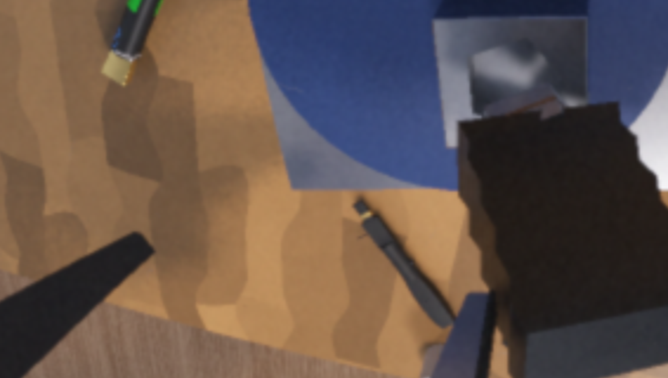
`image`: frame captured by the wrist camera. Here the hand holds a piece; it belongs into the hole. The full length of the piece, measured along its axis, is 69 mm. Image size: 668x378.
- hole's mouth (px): (512, 85)
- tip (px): (527, 124)
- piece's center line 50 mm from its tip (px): (586, 276)
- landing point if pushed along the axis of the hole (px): (531, 101)
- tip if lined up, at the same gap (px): (508, 107)
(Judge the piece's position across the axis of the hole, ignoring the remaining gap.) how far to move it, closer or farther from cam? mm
closer, 3.8 mm
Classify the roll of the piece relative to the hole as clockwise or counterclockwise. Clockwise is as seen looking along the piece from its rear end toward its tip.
clockwise
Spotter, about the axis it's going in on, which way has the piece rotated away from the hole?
Clockwise
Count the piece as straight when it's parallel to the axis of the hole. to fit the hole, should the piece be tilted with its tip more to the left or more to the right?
right
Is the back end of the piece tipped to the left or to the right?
right
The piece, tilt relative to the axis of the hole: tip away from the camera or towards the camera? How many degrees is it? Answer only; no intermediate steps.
towards, 9 deg
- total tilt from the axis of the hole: 22 deg
